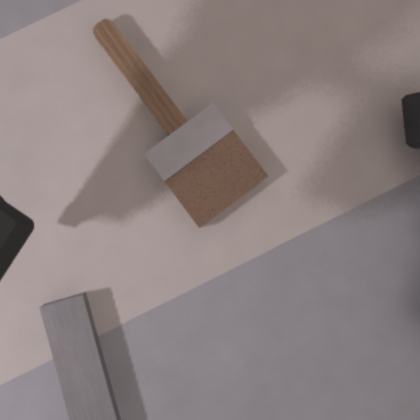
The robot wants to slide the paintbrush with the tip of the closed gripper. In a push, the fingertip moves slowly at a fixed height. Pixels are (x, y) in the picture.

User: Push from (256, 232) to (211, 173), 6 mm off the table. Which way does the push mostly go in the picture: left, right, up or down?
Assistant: up

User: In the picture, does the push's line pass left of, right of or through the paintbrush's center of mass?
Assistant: Through it

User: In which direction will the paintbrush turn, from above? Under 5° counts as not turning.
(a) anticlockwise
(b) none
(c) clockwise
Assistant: b
